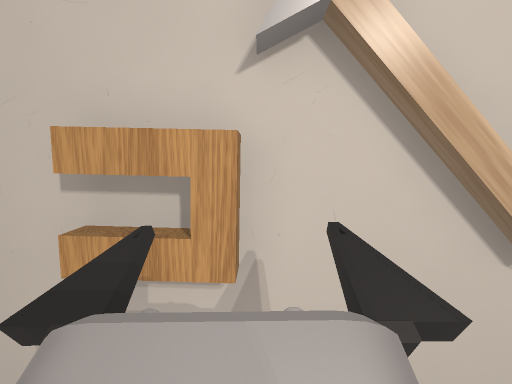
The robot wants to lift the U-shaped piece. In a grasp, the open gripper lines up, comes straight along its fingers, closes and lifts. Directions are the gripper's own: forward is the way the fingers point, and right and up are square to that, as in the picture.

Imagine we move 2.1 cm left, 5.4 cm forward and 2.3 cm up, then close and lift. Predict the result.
The fingers miss it, and close on air.

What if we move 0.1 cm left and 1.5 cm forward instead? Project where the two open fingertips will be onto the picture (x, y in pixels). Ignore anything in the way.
[162, 208] and [318, 205]

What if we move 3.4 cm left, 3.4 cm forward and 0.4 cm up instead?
[112, 182] and [253, 178]
